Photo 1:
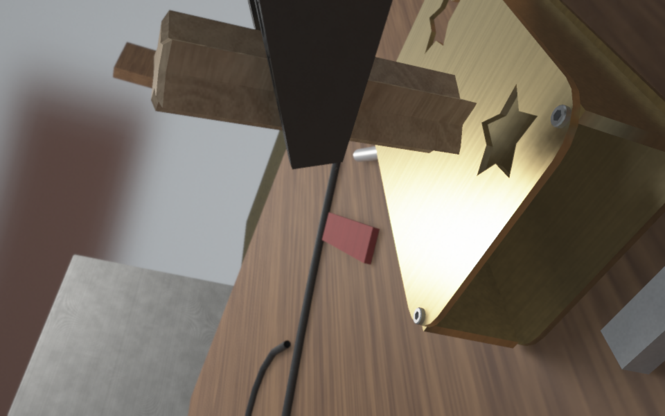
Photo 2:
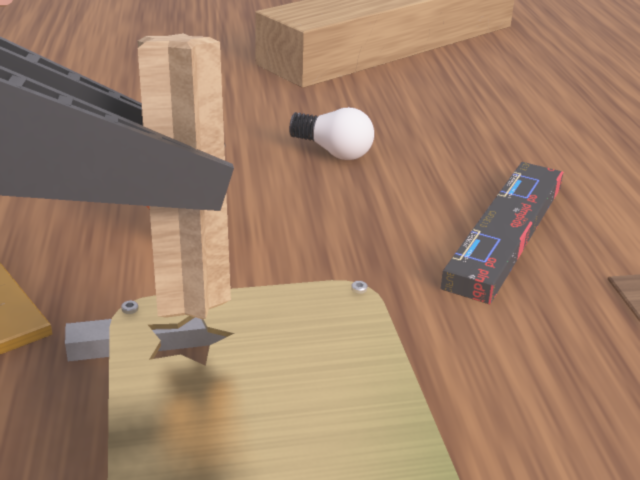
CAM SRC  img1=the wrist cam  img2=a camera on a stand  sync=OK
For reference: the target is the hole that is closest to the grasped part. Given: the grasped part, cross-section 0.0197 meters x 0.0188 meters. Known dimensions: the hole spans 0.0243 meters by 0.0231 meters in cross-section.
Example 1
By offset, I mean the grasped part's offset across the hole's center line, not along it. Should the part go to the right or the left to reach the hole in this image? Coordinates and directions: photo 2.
The left
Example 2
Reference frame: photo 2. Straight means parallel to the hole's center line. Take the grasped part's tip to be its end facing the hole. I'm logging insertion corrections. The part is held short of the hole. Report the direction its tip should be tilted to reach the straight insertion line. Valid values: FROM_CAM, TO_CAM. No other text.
FROM_CAM
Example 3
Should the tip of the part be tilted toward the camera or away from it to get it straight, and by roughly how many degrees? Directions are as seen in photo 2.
Away from the camera, 11.9°
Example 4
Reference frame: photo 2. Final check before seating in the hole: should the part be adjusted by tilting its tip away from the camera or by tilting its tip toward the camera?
It should be adjusted by tilting its tip 11.9° away from the camera.
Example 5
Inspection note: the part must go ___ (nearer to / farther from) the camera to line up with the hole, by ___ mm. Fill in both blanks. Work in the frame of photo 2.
Farther from, 3 mm
